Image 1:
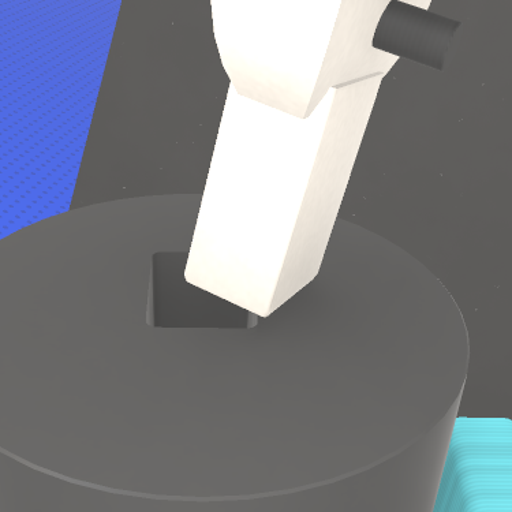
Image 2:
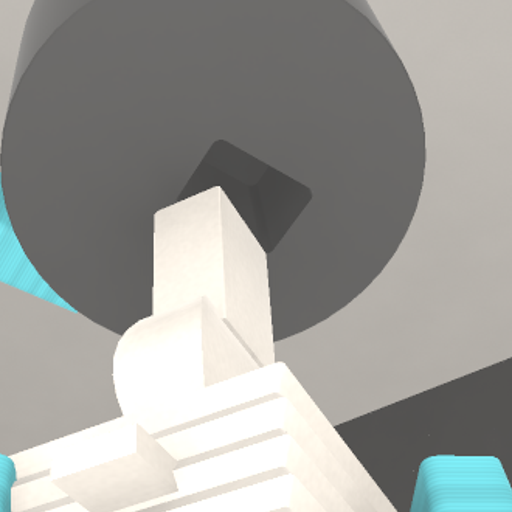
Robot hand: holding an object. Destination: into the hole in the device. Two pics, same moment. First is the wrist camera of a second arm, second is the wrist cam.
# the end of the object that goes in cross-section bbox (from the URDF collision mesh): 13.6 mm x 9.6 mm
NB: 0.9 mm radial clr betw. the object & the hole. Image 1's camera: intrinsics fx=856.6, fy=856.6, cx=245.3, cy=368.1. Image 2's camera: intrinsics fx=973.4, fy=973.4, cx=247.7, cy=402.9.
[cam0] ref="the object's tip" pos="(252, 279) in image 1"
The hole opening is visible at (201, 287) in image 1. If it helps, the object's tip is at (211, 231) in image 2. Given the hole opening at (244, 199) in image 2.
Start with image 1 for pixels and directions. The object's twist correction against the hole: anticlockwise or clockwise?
The twist correction is anticlockwise.
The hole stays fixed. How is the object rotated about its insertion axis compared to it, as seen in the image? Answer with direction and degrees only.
clockwise 29 degrees
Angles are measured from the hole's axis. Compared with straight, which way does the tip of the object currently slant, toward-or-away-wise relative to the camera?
Toward the camera
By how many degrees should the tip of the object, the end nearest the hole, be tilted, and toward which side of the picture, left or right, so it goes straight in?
12° to the right
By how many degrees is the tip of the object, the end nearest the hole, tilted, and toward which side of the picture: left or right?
12° to the left
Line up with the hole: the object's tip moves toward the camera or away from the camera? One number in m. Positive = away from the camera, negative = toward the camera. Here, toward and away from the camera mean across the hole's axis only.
+0.0018
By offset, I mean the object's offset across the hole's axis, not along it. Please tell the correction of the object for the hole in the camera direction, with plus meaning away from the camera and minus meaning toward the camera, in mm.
+1.8 mm
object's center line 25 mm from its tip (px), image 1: (322, 34)
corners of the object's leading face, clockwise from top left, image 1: (185, 280), (241, 246), (313, 278), (265, 318)
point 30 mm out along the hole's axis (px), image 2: (271, 335)
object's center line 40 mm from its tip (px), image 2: (220, 492)
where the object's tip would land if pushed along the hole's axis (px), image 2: (210, 222)
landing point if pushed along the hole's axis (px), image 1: (251, 298)
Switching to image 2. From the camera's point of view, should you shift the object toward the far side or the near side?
The near side
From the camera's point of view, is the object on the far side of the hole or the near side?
The far side
